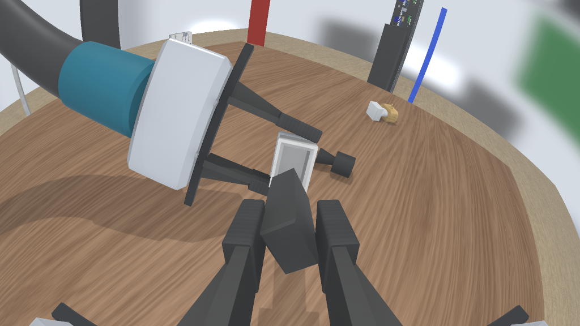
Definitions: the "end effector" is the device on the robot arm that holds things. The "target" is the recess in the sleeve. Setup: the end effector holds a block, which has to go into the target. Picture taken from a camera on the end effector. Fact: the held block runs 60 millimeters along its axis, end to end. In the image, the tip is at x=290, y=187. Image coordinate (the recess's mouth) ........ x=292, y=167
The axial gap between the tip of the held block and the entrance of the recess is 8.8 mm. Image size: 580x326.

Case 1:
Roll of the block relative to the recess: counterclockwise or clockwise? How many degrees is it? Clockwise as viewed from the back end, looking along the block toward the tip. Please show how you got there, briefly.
Across its tip, its midline runs from x=281, y=191 to x=300, y=183
Matched to the recess, that would run from x=281, y=185 to x=300, y=189
So it's rolled about 38° counterclockwise
Answer: 38° counterclockwise
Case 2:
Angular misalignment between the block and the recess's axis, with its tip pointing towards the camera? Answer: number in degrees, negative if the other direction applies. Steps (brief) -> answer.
If it were straight, the block would be seen about 21° from end-on
It's seen about 21° from end-on
Its back end leans 21 - 21 = 0°
Answer: 0
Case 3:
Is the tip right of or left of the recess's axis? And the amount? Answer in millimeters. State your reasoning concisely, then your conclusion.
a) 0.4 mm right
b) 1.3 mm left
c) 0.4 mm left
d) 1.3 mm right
Tip at x=290, y=187, recess at x=292, y=167
Gap along the axis ≈ 8.8 mm
Pushed straight in, it lands at x=290, y=182
Its miss has a component of 2.1 px left
Scale that way ≈ 1.6 px/mm
Offset = 2.1 / 1.6 = 1.3 mm
Answer: b
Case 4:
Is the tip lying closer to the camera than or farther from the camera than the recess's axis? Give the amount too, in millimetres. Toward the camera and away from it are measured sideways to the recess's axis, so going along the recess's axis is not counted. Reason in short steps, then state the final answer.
Tip at x=290, y=187, recess at x=292, y=167
Gap along the axis ≈ 8.8 mm
Pushed straight in, it lands at x=290, y=182
Its miss has a component of 14.8 px farther from the camera
Scale that way ≈ 1.52 px/mm
Offset = 14.8 / 1.52 = 9.7 mm
Answer: 9.7 mm farther
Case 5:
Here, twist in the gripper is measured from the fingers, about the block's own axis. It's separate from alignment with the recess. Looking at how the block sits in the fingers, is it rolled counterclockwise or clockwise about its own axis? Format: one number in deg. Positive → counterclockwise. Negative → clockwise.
25
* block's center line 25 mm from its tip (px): x=290, y=206
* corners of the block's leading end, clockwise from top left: x=274, y=177, x=293, y=169, x=306, y=197, x=288, y=204
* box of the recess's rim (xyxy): [275, 146, 310, 188]
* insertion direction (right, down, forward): [0.01, -0.25, 0.97]
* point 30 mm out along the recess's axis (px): x=293, y=184
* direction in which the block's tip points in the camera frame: [0.01, -0.25, 0.97]
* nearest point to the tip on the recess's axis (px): x=293, y=171
